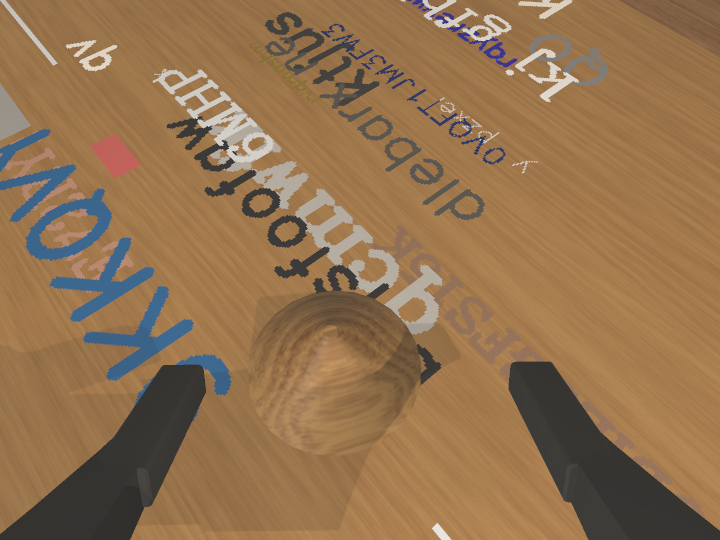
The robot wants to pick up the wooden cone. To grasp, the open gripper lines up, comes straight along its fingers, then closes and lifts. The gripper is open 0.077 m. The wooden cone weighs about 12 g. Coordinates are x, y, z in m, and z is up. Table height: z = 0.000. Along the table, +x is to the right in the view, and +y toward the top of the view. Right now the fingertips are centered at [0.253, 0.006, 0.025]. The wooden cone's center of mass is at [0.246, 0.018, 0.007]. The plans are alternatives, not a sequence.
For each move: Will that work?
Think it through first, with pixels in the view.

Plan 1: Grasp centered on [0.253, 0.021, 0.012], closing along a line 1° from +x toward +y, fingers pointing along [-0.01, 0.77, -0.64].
Open fingertips: [223, 343] and [490, 340]
Their height above the table: 0.012 m
Way in: clear.
The fingers overlap it by 0.013 m from their tips.
They meet a corner or a slope.
That's too steep for friction to hold.
Answer: No.

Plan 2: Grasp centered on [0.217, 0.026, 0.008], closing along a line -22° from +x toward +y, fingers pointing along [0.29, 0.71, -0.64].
Open fingertips: [129, 289] and [357, 379]
Their height above the table: 0.008 m
Way in: a finger hits the wooden cone at [348, 404].
Answer: No.
